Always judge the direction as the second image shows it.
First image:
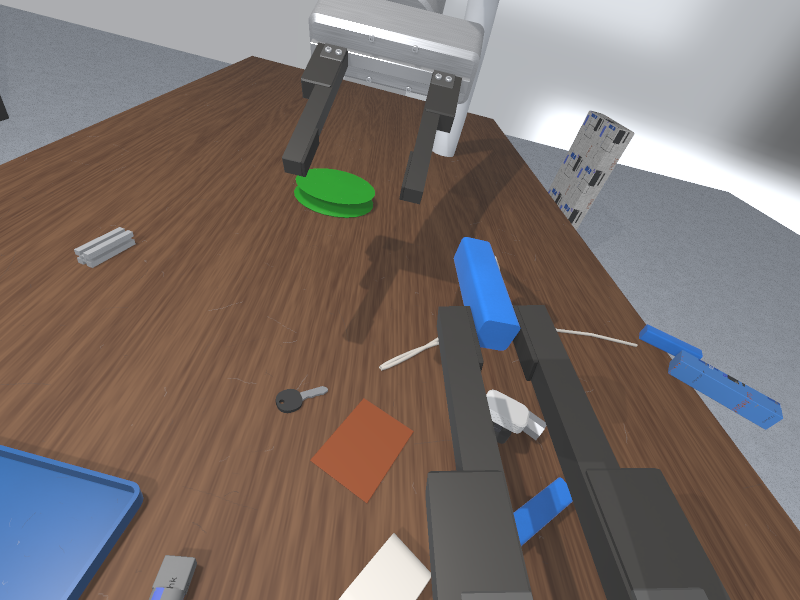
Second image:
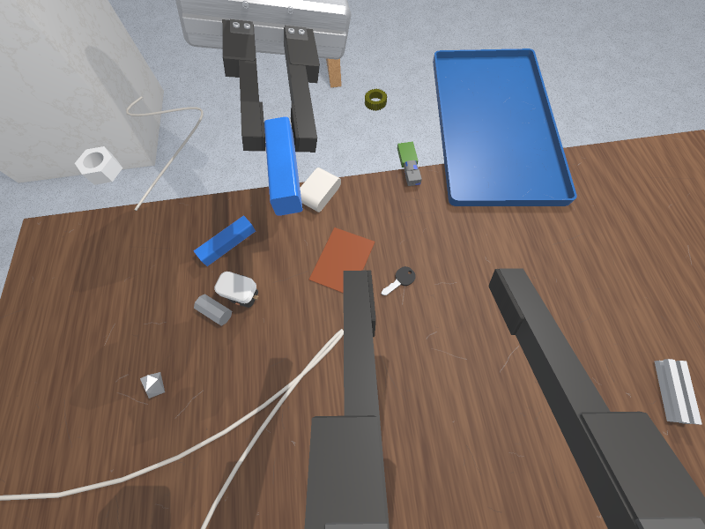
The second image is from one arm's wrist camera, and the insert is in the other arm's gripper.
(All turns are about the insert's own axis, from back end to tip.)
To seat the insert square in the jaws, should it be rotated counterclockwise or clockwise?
clockwise
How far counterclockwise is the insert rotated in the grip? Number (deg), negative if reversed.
14.9
